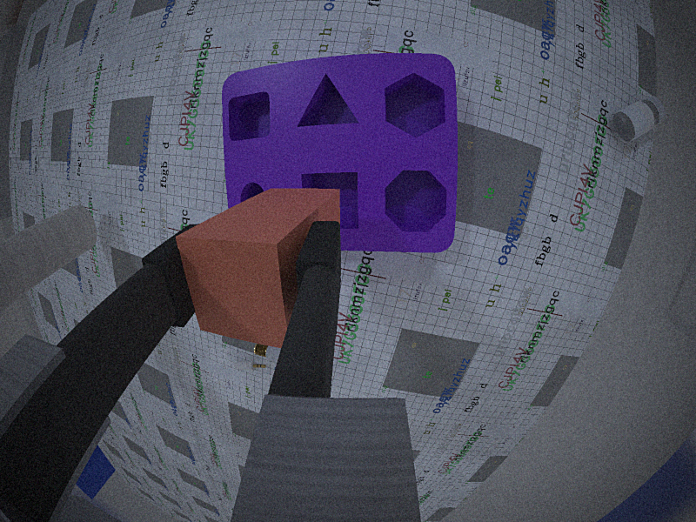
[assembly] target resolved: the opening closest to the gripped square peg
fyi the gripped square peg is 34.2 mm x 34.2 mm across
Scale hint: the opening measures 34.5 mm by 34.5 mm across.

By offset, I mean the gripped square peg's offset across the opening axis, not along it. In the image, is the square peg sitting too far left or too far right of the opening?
Left

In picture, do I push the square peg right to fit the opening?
Yes

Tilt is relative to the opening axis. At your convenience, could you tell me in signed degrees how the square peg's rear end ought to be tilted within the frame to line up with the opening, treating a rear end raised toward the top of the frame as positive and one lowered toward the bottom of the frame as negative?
+6°

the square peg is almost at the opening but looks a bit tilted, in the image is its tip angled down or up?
its tip is angled up.

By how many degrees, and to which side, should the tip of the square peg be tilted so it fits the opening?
3° to the left

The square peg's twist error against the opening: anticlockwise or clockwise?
The twist error is clockwise.

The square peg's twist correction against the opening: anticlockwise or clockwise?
The twist correction is anticlockwise.

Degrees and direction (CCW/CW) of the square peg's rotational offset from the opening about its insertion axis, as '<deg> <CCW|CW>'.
2 CW

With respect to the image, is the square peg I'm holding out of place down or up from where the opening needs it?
down
